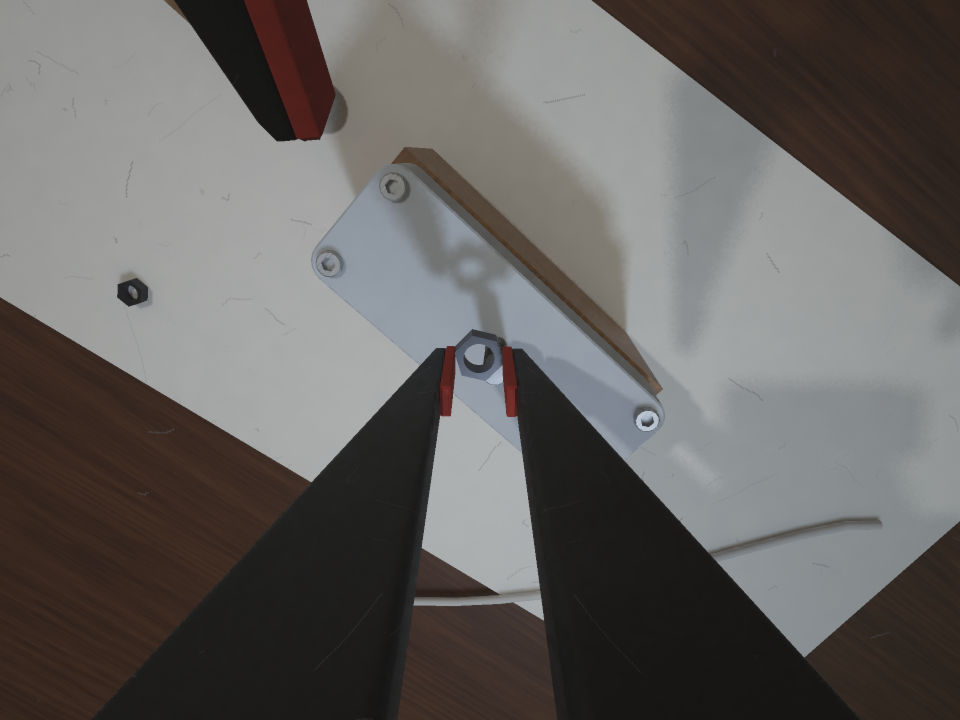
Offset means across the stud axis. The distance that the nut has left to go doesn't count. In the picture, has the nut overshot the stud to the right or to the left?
It has overshot to the left.
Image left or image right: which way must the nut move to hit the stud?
Image right
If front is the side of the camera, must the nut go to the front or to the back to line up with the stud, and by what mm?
To the back, 5 mm.
